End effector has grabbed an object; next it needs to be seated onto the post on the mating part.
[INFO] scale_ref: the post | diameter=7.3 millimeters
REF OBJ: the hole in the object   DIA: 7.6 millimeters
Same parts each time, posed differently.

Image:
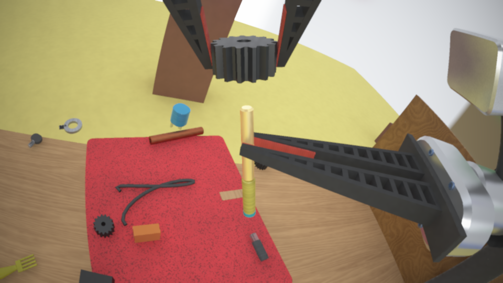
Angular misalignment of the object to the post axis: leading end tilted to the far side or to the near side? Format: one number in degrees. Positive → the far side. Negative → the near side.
5.2

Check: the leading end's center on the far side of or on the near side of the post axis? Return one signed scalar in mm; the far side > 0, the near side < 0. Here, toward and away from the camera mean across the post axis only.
12

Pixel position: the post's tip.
(246, 107)

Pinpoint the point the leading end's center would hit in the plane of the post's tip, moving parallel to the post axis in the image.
(245, 99)

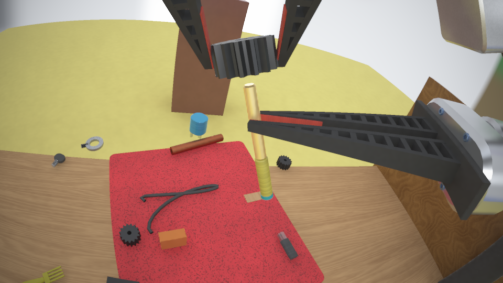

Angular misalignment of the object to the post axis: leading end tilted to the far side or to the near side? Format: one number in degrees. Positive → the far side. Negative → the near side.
0.0

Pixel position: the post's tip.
(249, 84)

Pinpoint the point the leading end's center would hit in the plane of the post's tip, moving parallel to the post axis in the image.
(249, 84)

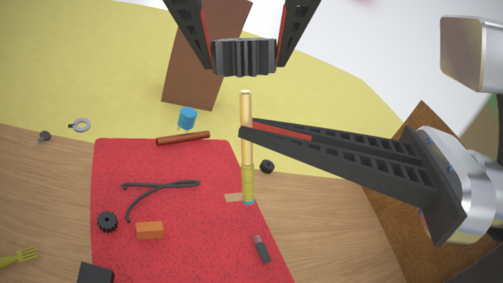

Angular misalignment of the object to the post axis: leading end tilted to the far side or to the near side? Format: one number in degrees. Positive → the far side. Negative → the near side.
-0.1

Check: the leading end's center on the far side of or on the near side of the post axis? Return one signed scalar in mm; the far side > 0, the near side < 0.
0

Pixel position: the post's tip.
(245, 91)

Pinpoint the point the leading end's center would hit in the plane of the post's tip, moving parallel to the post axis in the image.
(245, 91)

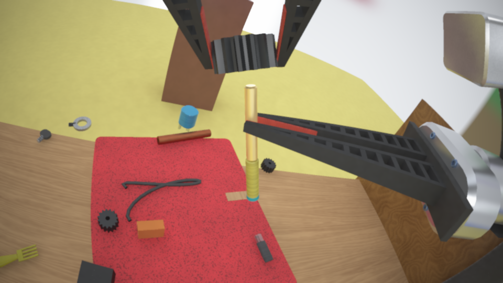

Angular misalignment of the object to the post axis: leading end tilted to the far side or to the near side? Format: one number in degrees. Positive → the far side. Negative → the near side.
-7.8

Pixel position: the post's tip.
(250, 85)

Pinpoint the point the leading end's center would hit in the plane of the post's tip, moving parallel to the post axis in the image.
(246, 85)

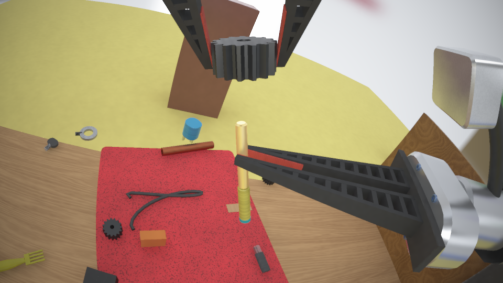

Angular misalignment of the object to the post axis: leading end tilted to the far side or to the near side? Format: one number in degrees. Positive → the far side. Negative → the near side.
6.9

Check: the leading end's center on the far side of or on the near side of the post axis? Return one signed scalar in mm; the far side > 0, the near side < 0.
-2

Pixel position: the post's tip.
(241, 122)

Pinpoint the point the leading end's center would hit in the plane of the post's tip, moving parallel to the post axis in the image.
(245, 124)

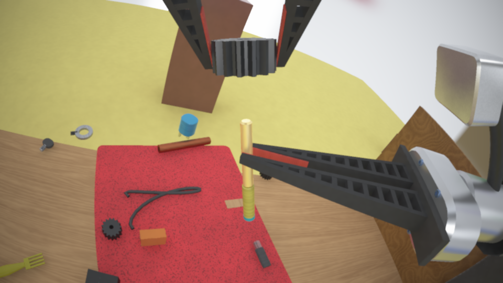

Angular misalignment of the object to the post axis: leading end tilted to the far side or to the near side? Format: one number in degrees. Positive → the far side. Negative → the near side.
-0.1

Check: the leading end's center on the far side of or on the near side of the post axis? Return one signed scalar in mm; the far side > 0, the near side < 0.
0

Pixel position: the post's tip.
(246, 120)

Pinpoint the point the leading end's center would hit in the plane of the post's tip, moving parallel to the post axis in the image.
(246, 120)
